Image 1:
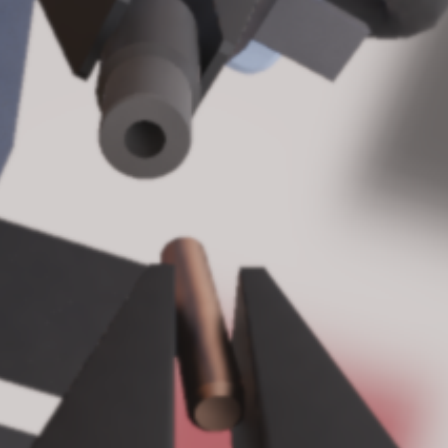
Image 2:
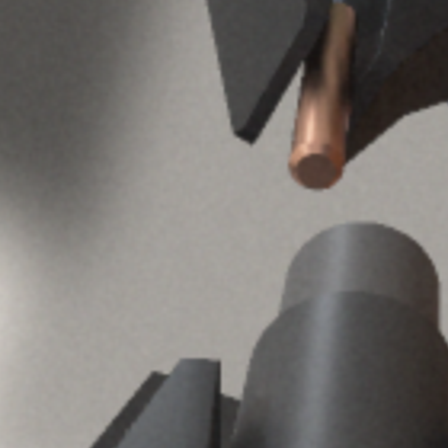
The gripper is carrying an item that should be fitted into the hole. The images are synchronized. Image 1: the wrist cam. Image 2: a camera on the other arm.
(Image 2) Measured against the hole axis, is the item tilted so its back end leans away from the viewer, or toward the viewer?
toward

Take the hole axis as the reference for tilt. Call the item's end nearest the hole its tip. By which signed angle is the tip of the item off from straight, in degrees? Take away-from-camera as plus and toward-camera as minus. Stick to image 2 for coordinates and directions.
+10°
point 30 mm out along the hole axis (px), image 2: (375, 155)
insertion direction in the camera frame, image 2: [-0.10, 0.62, -0.78]
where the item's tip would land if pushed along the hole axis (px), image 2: (294, 285)
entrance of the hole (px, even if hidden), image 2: (362, 291)
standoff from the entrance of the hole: 2.46 cm
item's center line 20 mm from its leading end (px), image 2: (328, 71)
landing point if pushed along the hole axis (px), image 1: (181, 157)
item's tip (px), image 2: (315, 170)
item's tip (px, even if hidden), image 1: (182, 254)
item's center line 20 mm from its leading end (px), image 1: (202, 342)
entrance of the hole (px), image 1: (144, 139)
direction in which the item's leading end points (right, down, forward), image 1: [-0.07, -0.53, 0.85]
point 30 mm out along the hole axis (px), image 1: (137, 260)

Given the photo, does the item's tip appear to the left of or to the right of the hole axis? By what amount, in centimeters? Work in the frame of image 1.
0.54 cm right

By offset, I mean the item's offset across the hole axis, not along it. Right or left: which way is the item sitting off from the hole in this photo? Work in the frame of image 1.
right
